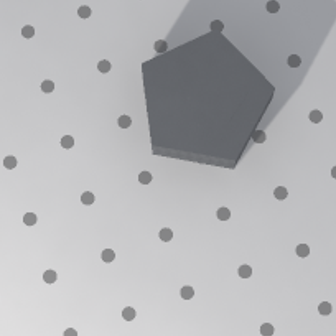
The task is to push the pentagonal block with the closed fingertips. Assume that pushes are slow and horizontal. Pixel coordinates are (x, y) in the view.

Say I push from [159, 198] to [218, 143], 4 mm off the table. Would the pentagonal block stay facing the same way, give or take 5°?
No.
